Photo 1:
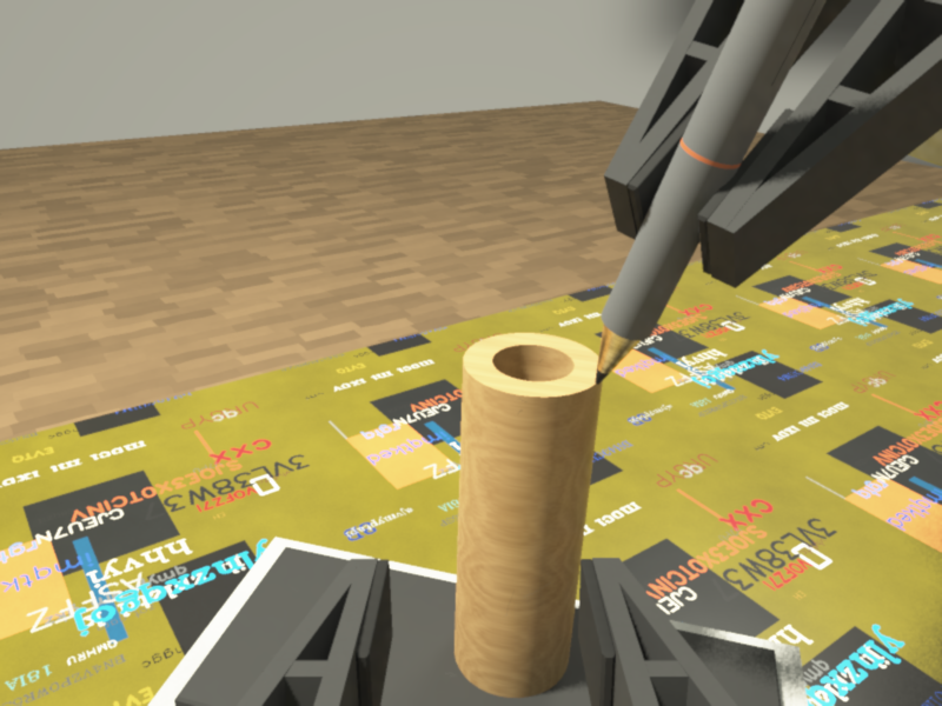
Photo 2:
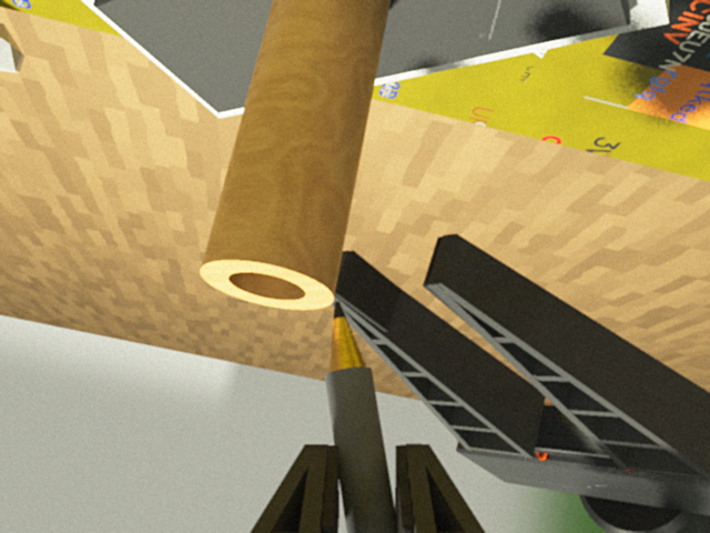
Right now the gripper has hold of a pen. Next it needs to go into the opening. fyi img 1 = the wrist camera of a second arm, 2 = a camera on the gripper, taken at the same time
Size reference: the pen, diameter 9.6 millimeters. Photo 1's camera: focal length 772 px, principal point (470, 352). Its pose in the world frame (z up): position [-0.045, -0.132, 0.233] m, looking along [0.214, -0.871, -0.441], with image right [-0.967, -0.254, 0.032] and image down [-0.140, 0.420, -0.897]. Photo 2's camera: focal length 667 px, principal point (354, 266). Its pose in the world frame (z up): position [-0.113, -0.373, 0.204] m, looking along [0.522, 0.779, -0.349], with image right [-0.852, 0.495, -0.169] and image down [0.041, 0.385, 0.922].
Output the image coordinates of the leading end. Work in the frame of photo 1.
(597, 382)

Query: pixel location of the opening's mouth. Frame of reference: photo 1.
(533, 362)

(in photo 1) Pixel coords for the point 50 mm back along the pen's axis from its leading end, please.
(714, 144)

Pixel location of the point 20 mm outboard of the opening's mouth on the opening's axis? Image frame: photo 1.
(540, 269)

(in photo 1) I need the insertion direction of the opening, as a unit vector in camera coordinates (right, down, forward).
[-0.03, 0.90, 0.44]

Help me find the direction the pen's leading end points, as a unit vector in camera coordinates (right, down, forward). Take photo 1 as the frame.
[-0.25, 0.74, 0.63]

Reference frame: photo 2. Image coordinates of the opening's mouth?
(267, 286)

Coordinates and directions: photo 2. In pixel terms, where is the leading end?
(337, 302)

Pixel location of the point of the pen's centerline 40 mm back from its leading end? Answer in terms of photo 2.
(368, 504)

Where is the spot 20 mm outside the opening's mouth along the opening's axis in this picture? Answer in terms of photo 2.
(245, 380)

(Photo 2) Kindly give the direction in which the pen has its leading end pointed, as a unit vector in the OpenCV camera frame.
[-0.16, -0.93, 0.34]

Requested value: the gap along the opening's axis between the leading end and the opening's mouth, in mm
1.1 mm

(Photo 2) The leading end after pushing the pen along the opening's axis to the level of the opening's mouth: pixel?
(338, 297)

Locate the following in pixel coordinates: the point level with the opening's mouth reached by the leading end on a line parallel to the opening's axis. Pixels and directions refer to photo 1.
(596, 387)

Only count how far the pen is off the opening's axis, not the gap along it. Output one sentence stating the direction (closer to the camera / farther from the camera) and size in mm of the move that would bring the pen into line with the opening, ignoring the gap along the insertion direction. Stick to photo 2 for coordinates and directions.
Move it 3.0 mm farther from the camera.

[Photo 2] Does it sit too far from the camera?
No.

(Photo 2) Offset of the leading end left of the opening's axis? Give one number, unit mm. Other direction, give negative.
-14.9

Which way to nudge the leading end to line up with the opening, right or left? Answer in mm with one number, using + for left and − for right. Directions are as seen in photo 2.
14.9

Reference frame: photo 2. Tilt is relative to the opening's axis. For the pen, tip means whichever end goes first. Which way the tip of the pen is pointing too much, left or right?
It points too much to the left.

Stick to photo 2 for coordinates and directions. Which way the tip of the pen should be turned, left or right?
It should be turned to the right.

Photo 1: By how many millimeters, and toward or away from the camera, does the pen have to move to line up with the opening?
8.2 mm away from the camera.
